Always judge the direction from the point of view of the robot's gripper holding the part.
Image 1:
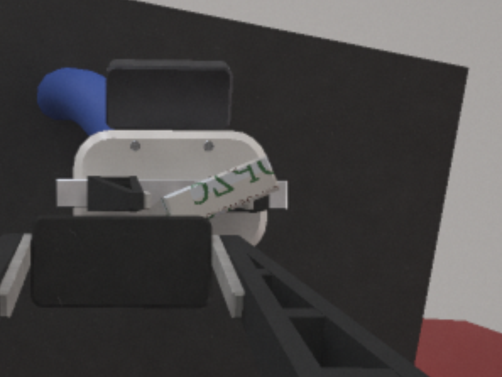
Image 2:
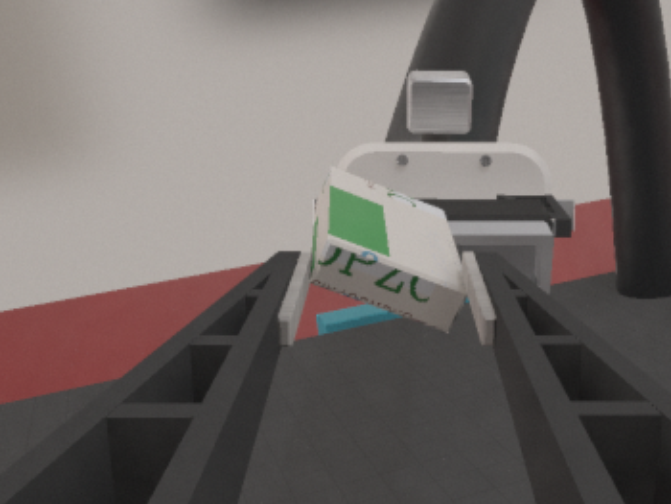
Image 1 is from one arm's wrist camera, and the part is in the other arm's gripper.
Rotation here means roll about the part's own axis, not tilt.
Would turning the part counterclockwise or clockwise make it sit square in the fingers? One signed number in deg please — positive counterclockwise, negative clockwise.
23

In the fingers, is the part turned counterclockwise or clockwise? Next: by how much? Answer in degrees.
Clockwise, 23 degrees
